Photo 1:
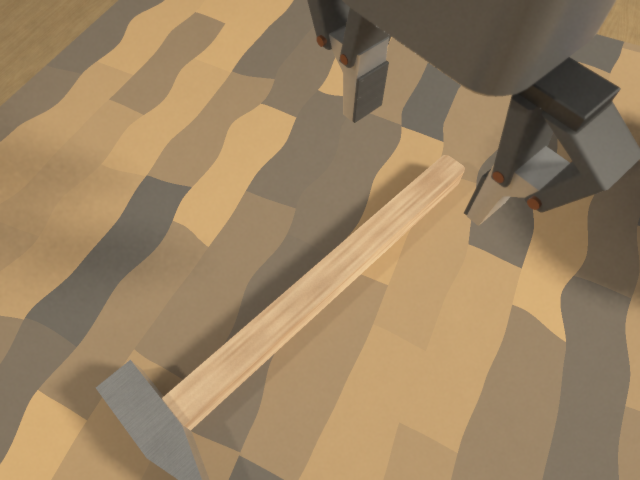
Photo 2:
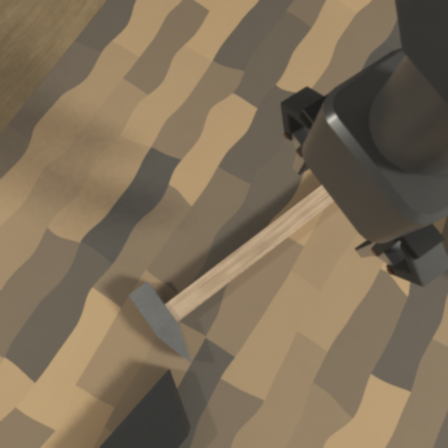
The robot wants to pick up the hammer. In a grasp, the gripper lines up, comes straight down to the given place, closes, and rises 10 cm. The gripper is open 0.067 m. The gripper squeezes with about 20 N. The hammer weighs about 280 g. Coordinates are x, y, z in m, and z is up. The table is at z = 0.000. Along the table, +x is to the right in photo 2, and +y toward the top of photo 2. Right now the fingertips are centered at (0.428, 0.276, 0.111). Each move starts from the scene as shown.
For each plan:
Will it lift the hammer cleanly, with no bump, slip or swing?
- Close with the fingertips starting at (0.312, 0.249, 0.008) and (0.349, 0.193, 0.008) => Yes.
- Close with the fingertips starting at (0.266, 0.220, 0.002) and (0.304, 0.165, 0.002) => No.
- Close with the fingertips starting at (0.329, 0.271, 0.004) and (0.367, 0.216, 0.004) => Yes.
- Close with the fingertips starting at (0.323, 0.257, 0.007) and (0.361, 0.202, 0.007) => Yes.
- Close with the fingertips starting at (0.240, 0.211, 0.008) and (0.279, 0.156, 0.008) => No.
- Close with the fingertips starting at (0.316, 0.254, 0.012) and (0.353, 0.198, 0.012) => Yes.
